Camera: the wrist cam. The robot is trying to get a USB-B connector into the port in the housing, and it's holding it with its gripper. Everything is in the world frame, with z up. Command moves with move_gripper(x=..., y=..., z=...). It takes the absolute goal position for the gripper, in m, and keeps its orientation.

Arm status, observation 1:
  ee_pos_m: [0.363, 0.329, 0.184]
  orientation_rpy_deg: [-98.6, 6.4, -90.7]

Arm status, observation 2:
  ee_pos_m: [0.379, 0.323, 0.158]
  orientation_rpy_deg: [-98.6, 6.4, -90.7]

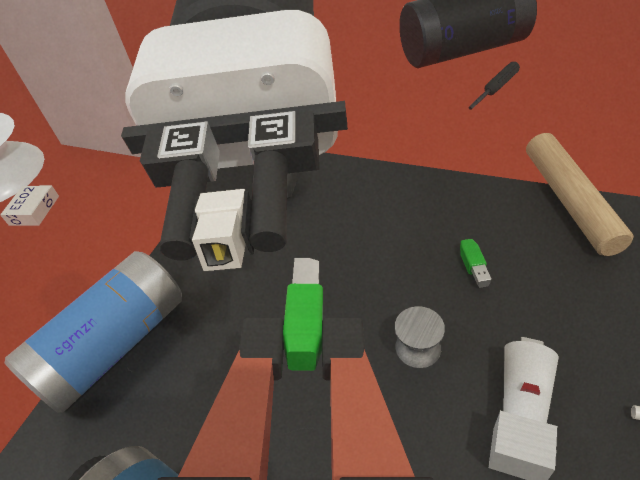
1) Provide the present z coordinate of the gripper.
0.158 m
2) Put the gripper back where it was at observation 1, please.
move_gripper(x=0.363, y=0.329, z=0.184)
